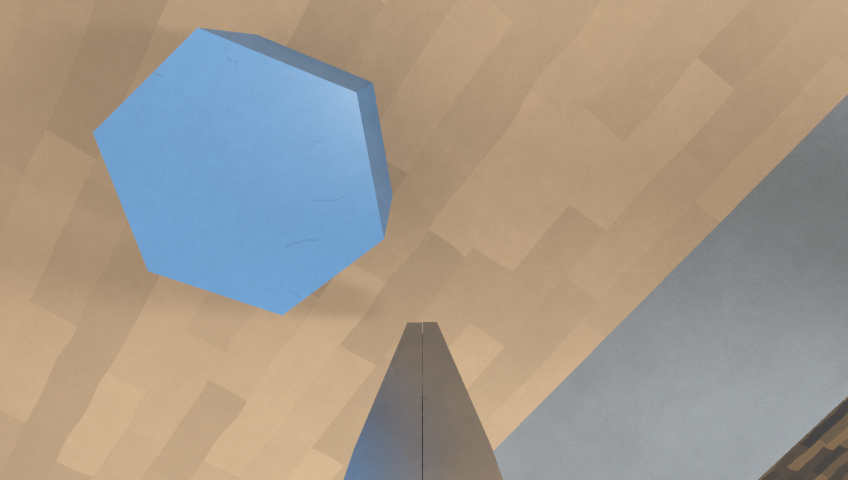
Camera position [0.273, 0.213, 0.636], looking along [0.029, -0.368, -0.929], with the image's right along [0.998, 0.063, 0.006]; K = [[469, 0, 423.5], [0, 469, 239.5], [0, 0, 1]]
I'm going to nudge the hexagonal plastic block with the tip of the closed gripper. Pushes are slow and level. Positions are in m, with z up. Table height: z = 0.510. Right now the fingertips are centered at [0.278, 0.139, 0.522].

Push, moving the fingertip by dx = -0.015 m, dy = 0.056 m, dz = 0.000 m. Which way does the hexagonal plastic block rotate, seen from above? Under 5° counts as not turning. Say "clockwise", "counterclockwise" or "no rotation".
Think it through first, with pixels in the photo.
The push goes from [422, 334] to [374, 131].
In the photo, it goes mostly up.
The center of mass is at [269, 169]. Projected to the push's height, it's at [274, 165].
The push's line passes right of the center of mass.
Pushing up, right of the center of mass, turns it counterclockwise.
Answer: counterclockwise
